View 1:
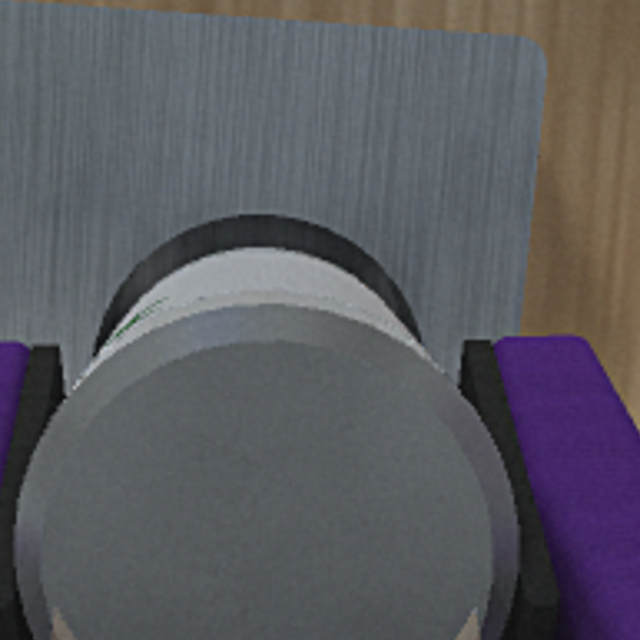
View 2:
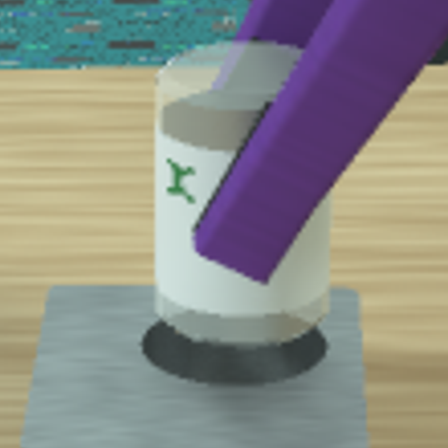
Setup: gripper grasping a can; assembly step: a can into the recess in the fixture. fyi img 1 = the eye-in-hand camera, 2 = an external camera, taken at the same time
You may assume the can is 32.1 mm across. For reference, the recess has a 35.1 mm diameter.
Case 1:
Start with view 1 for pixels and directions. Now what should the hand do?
Shift the can 1 mm toward the top of the picture. Then push it straight in.
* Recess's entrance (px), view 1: [258, 381]
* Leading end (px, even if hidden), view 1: [259, 405]
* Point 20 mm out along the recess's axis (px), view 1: [260, 421]
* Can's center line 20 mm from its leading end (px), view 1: [261, 451]
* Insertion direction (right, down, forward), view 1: [0.02, -0.14, 0.99]
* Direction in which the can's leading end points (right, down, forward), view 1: [0.03, -0.14, 0.99]
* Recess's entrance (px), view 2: [233, 344]
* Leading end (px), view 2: [241, 314]
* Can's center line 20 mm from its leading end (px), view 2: [242, 218]
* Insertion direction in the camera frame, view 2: [0.07, 0.89, 0.44]
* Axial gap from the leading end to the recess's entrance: 6 mm
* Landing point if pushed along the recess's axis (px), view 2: [240, 344]
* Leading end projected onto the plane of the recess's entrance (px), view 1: [259, 393]
